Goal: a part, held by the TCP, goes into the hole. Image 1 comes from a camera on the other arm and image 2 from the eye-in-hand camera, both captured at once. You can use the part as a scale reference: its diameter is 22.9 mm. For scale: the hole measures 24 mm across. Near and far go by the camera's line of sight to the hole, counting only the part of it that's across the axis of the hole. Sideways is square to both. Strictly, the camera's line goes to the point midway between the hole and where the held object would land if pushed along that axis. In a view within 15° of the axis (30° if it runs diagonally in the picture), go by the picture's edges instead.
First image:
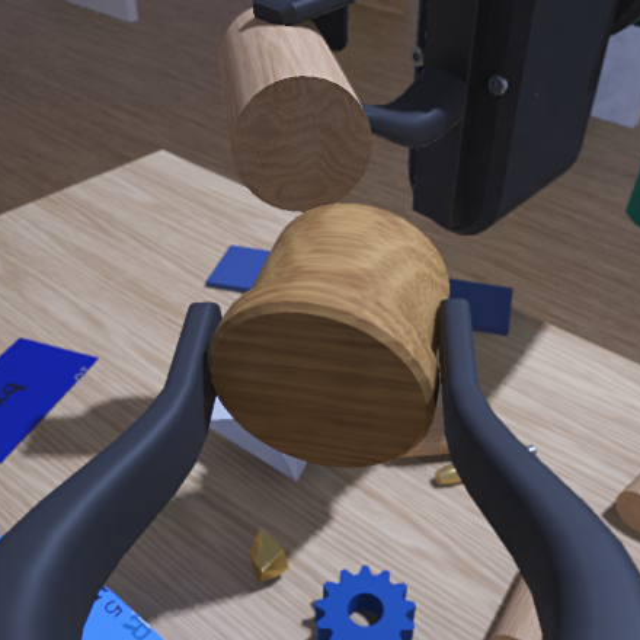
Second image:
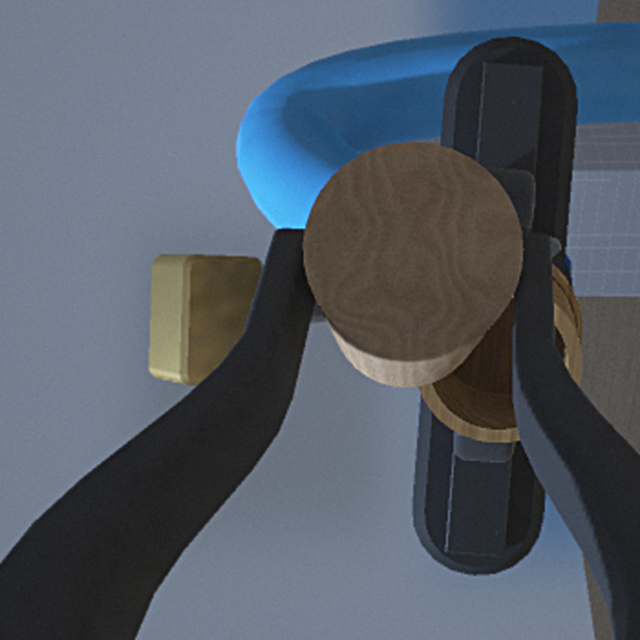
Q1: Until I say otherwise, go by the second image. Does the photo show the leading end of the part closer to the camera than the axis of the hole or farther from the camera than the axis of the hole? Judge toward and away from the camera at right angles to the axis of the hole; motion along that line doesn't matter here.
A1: Closer
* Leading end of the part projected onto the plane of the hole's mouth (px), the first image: [276, 194]
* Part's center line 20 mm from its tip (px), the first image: [288, 105]
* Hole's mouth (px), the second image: [498, 364]
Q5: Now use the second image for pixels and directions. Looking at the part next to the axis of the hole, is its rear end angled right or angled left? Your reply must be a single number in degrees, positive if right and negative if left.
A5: 3
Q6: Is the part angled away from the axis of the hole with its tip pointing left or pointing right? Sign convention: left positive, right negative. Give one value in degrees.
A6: 3
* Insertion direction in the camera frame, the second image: [0.05, -0.23, 0.97]
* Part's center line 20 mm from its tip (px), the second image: [409, 290]
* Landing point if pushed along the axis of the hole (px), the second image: [416, 290]
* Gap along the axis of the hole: 14.3 mm
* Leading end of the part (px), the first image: [303, 147]
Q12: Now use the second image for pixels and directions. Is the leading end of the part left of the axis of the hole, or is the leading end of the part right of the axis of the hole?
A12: Left
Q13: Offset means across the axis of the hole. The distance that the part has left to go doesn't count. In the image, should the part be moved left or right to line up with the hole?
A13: Right
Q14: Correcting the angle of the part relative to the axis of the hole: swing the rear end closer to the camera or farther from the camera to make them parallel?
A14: Farther
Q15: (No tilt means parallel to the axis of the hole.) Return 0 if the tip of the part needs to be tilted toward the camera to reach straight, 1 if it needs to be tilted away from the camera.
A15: 0
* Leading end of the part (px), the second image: [406, 312]
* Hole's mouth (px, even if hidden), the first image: [358, 281]
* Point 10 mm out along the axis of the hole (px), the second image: [497, 384]
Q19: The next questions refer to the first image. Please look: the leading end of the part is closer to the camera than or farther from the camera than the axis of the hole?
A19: Closer
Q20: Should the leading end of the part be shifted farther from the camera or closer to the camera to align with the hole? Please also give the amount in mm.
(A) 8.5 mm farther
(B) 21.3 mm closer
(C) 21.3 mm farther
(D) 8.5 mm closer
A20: A
